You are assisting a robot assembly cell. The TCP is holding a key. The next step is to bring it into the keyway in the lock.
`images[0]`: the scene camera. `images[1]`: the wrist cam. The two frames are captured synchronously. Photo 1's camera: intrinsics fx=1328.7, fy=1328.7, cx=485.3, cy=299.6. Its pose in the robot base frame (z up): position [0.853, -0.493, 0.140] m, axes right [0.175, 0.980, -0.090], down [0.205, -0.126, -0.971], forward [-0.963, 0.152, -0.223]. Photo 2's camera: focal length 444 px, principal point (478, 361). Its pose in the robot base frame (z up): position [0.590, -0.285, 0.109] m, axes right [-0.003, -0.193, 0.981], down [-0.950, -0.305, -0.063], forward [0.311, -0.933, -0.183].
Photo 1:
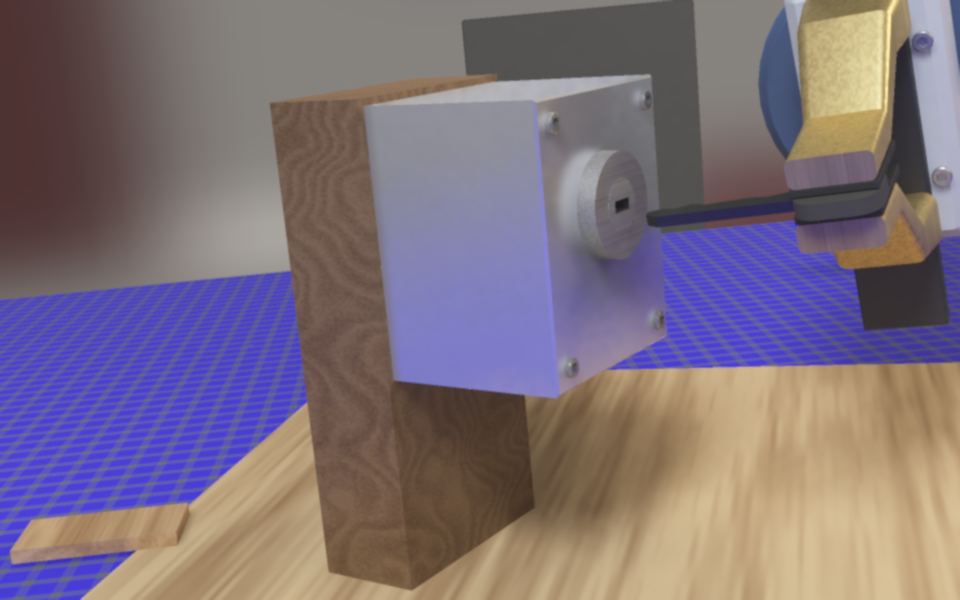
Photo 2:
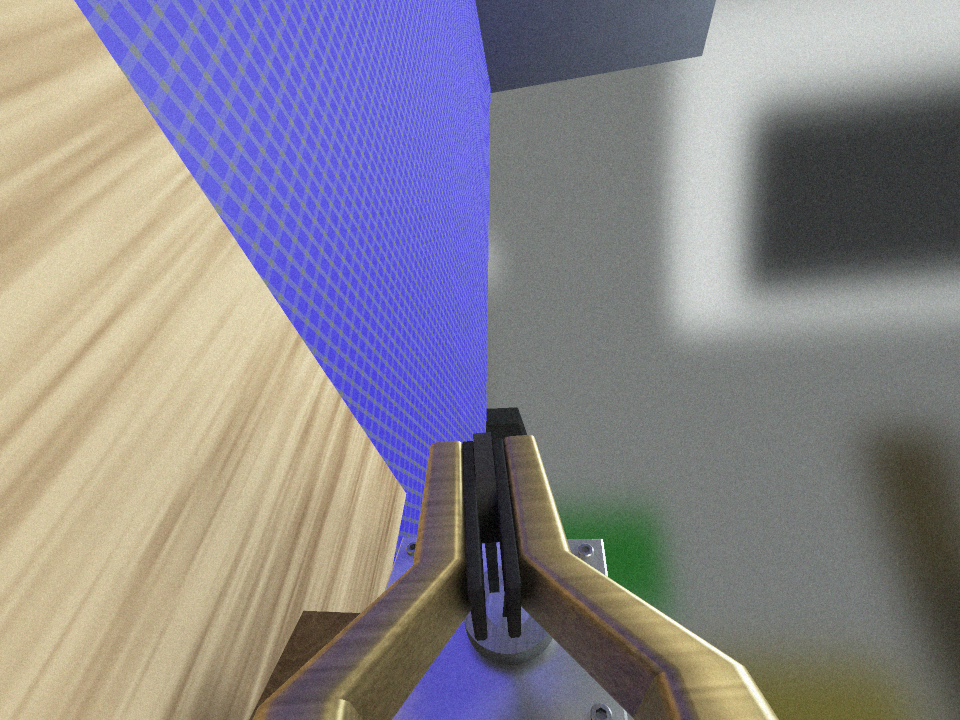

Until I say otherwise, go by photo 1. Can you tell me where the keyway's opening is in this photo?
(622, 205)
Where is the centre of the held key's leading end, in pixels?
(648, 218)
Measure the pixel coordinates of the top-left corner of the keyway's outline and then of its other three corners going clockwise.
(614, 201), (628, 196), (629, 208), (615, 213)
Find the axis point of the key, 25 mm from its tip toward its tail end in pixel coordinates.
(758, 205)
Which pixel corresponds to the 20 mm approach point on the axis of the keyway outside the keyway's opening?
(703, 206)
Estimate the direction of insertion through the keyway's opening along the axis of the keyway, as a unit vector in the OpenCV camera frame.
[-0.82, -0.05, 0.56]
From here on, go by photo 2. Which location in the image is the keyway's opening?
(508, 605)
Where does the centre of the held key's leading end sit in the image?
(494, 588)
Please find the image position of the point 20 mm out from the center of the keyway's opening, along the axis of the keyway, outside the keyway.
(499, 552)
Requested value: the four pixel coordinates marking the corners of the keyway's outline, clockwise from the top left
(504, 593), (514, 593), (513, 617), (502, 617)
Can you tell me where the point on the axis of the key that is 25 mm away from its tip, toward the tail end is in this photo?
(490, 535)
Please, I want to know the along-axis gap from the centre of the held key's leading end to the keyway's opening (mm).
6.4
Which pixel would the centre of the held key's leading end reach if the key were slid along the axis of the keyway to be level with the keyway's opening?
(497, 604)
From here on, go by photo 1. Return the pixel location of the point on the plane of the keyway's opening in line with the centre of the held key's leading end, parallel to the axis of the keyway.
(622, 218)
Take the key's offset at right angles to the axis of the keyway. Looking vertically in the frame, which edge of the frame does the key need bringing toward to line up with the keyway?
The top edge
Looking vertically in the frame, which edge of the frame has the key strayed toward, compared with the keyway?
The bottom edge
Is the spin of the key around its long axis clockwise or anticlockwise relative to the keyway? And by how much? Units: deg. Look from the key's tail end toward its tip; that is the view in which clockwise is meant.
10 deg anticlockwise
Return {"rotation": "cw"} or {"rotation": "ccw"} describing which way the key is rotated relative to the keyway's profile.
{"rotation": "ccw"}
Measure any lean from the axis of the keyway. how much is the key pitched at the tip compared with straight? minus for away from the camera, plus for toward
+9°
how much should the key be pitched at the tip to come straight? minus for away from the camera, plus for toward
-9°
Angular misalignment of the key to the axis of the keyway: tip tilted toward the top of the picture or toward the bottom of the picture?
Down
